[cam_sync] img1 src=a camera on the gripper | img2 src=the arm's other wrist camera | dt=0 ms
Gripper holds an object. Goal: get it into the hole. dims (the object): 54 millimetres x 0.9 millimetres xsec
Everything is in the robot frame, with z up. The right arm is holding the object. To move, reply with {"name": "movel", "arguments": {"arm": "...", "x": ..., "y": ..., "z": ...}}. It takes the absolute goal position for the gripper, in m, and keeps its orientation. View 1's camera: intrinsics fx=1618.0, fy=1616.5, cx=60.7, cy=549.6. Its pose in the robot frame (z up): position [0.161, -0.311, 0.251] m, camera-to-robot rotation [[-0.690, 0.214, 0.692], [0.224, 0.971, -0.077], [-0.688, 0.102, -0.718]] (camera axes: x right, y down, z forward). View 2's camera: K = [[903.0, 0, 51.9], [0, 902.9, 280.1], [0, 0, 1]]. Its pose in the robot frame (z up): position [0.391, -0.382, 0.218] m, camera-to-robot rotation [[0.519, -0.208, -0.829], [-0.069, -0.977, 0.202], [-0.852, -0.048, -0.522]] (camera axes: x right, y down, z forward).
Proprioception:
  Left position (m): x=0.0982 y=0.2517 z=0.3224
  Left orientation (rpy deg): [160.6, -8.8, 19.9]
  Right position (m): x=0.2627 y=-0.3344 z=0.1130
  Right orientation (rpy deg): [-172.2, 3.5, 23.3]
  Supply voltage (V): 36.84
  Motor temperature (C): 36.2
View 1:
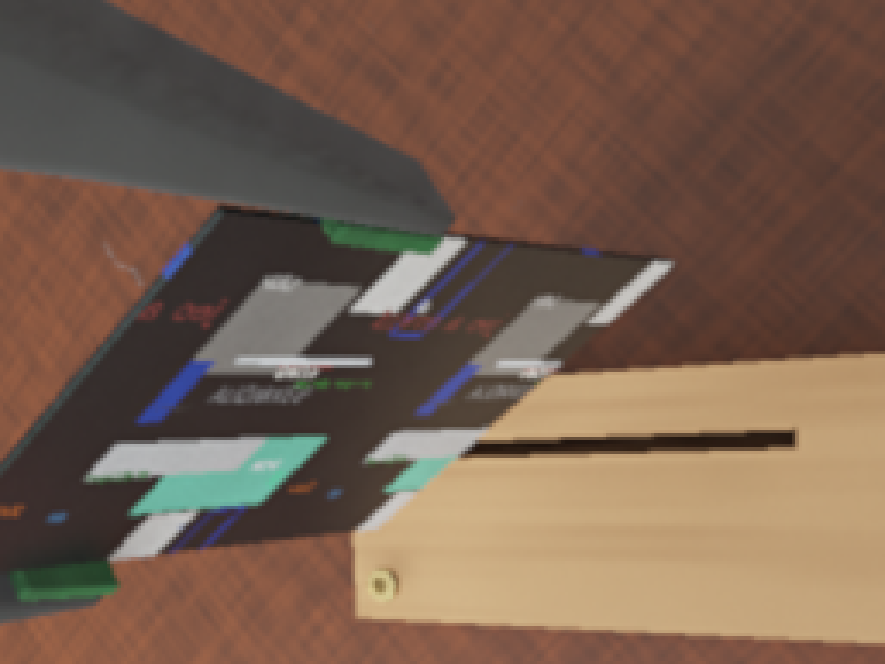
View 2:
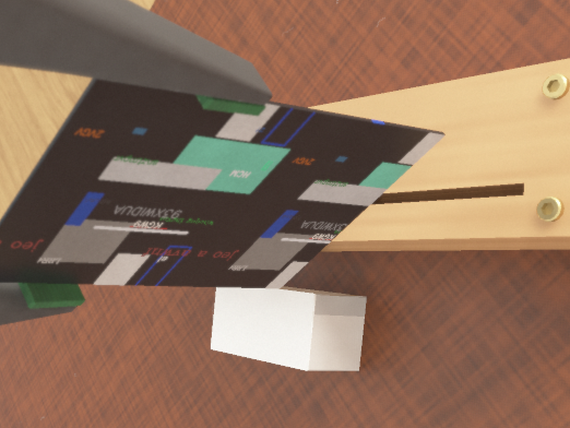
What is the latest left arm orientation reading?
[160.6, -8.8, 19.9]
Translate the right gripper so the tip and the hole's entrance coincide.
{"name": "movel", "arguments": {"arm": "right", "x": 0.2633, "y": -0.3278, "z": 0.0934}}
